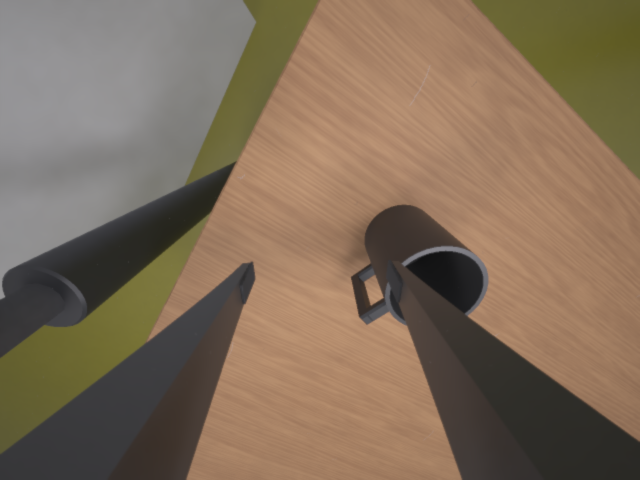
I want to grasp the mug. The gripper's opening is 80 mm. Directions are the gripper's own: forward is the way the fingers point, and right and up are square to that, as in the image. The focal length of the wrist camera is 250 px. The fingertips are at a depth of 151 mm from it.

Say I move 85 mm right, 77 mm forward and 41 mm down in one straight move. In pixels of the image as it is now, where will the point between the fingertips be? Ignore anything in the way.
(410, 262)

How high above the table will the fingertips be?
48 mm

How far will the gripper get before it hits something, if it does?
About 98 mm
